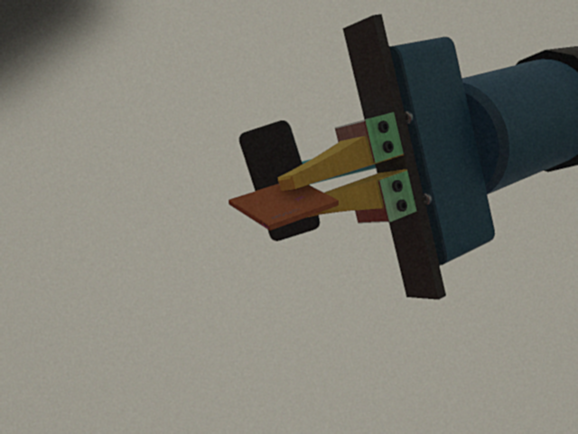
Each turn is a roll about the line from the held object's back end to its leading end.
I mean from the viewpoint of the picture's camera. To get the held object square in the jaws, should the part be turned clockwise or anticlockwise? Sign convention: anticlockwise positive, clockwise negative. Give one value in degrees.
26

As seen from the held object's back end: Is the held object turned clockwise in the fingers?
no

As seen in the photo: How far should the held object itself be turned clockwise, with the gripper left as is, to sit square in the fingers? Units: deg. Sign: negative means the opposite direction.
-26

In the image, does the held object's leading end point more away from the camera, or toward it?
toward
